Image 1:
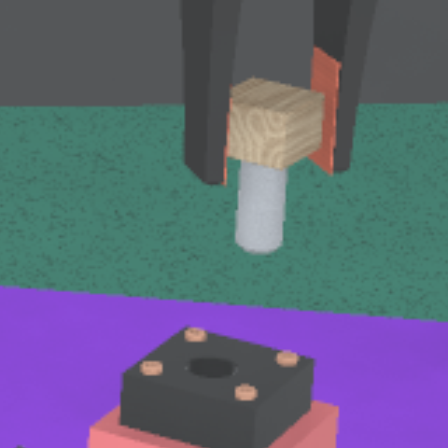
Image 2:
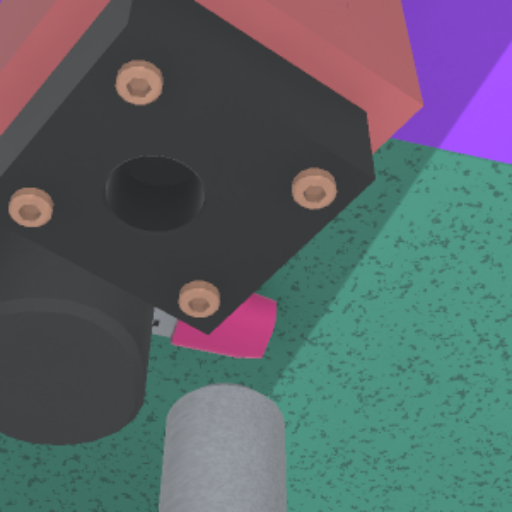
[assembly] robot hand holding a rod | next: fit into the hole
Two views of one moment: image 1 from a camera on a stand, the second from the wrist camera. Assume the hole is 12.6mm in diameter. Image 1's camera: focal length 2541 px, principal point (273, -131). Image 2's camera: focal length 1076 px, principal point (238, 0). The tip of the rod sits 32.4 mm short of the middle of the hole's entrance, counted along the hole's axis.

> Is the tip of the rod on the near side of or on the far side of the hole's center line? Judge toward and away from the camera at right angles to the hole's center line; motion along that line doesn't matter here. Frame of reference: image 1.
far side
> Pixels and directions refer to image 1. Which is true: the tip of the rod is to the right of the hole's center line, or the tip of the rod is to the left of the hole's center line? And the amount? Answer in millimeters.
right, 10 mm
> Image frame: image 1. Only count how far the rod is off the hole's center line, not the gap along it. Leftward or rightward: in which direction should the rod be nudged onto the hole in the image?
Leftward
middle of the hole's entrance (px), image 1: (211, 366)
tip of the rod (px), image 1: (258, 247)
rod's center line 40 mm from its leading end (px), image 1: (268, 97)
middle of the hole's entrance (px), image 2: (154, 196)
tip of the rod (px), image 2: (225, 412)
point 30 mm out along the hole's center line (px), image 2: (129, 390)
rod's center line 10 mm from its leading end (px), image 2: (222, 502)
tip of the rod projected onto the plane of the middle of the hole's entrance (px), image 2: (233, 197)
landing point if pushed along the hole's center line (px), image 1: (249, 365)
